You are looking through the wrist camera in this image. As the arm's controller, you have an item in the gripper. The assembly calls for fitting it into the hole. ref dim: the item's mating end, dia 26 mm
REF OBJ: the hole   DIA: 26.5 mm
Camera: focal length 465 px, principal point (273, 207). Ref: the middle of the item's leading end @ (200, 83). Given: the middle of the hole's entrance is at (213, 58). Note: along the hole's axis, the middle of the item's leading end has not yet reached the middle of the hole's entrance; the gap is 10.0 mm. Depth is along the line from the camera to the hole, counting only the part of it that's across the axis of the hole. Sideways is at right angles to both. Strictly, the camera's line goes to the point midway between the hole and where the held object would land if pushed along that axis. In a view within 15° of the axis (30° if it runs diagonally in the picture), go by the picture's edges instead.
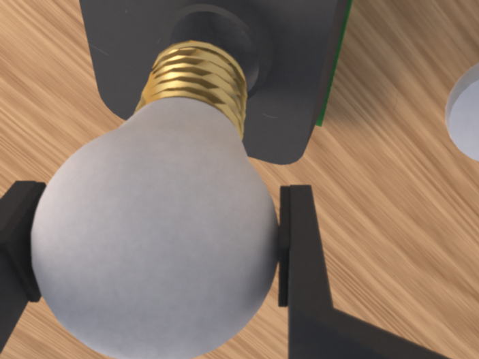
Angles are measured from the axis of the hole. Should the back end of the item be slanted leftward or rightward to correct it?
It should be slanted leftward.
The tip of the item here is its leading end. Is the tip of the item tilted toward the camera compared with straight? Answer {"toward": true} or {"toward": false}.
{"toward": false}
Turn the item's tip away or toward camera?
toward
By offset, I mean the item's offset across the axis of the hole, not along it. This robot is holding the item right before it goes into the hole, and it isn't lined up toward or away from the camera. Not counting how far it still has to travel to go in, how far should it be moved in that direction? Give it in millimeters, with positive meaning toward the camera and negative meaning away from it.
+1.6 mm
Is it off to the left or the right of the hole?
right
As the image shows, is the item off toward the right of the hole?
Yes
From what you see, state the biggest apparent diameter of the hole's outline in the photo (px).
99
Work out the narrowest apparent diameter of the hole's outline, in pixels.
76
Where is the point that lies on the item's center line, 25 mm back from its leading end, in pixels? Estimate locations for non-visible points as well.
(186, 142)
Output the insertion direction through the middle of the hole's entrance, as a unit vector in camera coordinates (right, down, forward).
[0.29, -0.70, 0.65]
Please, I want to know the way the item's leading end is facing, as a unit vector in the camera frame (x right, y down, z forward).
[0.02, -0.73, 0.68]
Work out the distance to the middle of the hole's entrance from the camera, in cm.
13.7 cm
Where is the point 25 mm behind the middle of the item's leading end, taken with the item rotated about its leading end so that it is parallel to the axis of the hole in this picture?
(157, 140)
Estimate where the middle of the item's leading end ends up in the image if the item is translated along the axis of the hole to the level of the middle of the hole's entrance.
(214, 64)
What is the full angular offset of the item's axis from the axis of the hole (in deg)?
16
